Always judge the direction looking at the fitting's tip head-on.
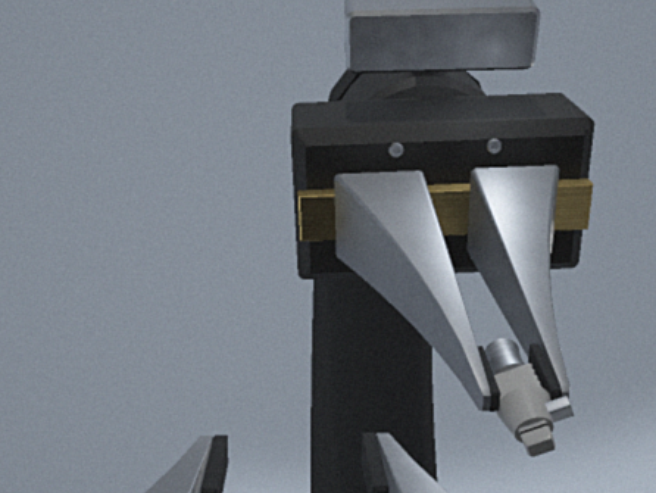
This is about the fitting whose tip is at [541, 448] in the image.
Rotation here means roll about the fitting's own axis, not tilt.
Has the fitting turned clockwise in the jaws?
no
